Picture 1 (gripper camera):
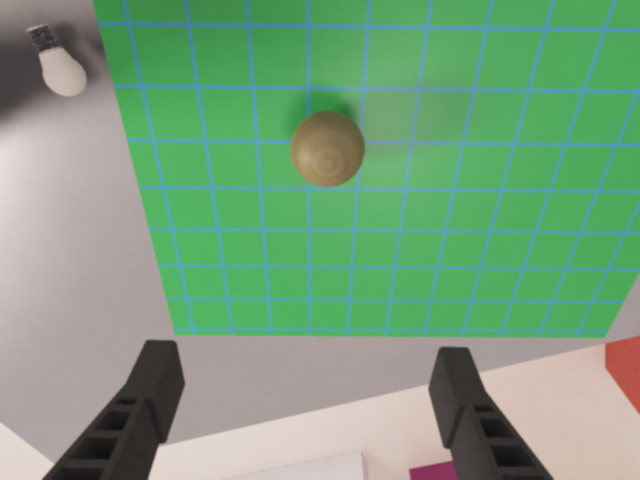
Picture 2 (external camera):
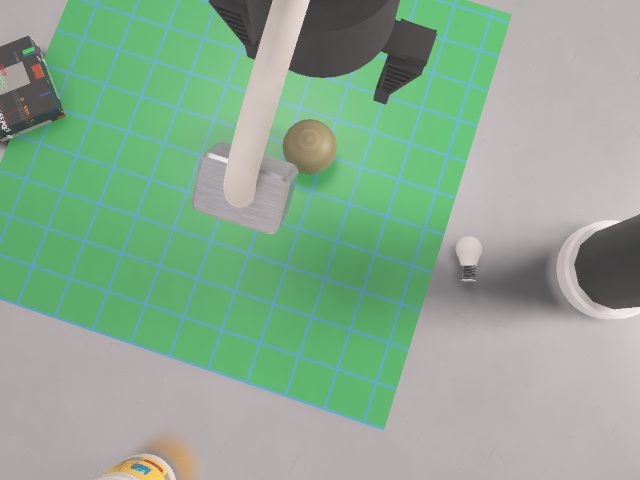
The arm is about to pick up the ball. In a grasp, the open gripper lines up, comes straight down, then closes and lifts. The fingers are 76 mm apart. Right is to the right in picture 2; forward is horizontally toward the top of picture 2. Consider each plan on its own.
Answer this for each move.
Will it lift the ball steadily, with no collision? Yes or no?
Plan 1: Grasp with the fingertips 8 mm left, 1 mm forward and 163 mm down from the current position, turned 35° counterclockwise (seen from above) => No
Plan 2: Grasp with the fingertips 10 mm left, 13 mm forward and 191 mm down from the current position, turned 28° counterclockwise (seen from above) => Yes
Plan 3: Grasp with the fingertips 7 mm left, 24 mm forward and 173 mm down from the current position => No
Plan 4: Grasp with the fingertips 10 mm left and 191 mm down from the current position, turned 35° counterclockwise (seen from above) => Yes
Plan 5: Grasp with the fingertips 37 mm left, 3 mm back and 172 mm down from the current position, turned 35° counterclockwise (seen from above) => No
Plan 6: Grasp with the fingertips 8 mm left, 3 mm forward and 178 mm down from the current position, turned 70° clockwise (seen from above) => Yes
